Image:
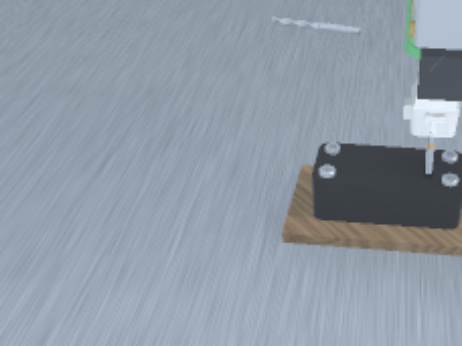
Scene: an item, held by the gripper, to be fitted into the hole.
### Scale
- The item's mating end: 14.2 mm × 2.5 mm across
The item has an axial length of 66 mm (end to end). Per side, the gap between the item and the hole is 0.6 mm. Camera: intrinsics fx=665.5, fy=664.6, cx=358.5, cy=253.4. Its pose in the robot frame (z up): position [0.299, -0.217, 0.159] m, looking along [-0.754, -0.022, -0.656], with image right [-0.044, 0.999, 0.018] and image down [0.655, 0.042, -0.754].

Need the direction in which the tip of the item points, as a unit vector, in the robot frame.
[0.00, 0.00, -1.00]
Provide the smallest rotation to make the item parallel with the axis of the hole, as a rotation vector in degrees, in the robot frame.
[0, 0, 0]
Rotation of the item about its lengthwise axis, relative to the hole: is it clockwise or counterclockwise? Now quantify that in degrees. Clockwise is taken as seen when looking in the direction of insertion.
0°
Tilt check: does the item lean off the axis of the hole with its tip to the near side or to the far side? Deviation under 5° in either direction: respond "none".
none
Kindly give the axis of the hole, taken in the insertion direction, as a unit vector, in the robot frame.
[0.00, 0.00, -1.00]
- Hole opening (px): (428, 167)
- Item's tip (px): (428, 164)
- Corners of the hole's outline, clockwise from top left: (423, 156), (433, 157), (433, 179), (422, 179)
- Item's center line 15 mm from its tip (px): (432, 128)
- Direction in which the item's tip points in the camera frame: [-0.02, 0.75, 0.66]
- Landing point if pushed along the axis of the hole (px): (428, 167)
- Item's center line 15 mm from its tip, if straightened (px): (432, 128)
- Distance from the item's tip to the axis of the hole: 0.0 mm
